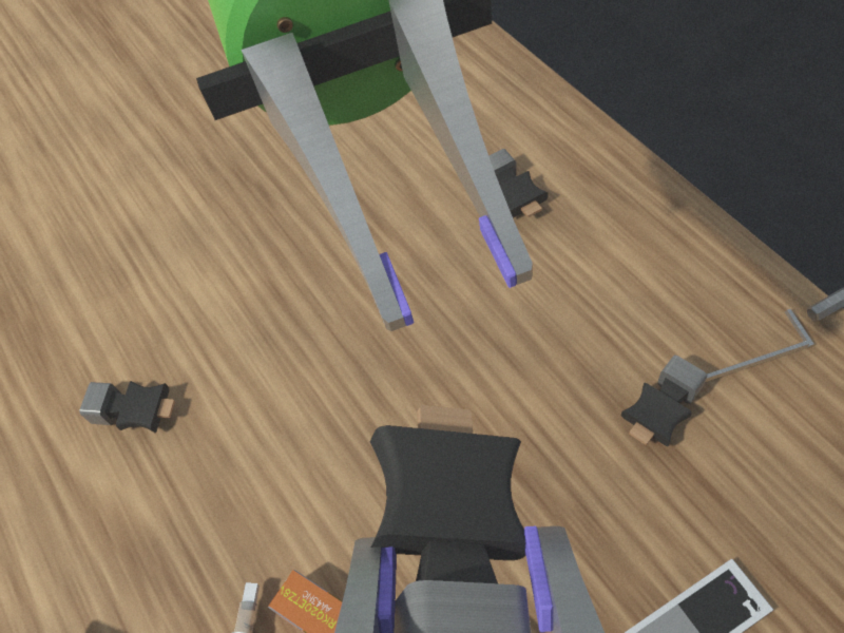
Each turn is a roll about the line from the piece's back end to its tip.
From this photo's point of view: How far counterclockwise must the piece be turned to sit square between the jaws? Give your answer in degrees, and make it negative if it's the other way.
19
